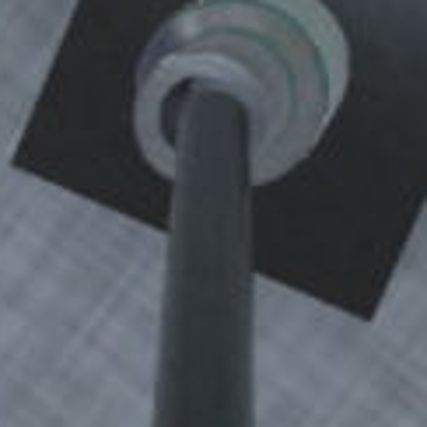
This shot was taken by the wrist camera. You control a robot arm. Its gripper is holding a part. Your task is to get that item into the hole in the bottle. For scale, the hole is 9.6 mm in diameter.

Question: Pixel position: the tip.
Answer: [214, 125]

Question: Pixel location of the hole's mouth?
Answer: [201, 117]

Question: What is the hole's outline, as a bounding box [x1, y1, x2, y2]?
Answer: [158, 75, 244, 160]

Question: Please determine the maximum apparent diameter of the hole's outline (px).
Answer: 86 px

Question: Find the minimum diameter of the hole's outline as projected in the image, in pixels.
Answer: 84 px

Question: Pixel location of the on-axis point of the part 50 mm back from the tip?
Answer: [209, 265]

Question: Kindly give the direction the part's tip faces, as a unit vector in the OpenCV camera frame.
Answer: [0.00, -0.27, 0.96]

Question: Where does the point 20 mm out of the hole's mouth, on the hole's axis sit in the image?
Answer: [181, 134]

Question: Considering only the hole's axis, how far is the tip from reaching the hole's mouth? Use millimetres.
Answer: Unclear when looking along the axis: roughly 0 to 20 mm. A look from the side would help.

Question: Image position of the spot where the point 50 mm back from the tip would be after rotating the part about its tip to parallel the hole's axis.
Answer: [159, 175]

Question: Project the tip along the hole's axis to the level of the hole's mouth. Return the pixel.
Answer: [224, 117]

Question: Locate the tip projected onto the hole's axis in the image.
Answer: [191, 126]

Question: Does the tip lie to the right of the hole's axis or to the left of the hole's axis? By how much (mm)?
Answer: right, 2.6 mm

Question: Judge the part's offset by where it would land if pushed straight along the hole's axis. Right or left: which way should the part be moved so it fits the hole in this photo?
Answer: left

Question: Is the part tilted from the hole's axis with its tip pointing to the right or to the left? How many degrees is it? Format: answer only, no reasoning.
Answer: left, 5 degrees

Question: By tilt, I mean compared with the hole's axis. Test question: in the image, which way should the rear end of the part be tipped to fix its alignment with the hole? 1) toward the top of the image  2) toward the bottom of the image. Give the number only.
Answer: 1

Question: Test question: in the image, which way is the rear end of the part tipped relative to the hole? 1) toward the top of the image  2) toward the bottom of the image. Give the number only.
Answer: 2

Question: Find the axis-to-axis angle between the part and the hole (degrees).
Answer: 11 degrees
